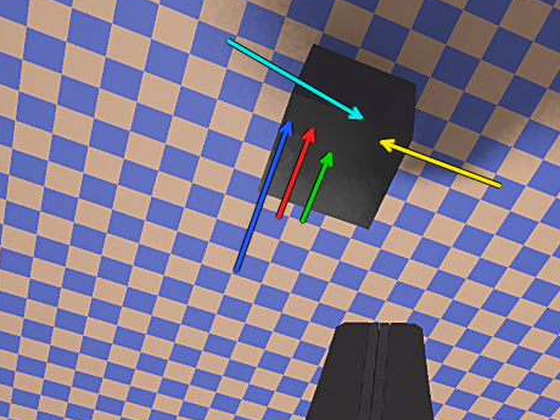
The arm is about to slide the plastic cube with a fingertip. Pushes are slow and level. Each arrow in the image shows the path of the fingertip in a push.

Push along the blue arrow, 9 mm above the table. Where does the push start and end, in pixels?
From [236, 269] to [289, 123]

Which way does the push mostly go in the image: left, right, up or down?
up

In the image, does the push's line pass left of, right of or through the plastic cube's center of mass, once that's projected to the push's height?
Left of it

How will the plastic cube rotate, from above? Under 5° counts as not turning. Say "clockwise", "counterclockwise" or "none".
clockwise
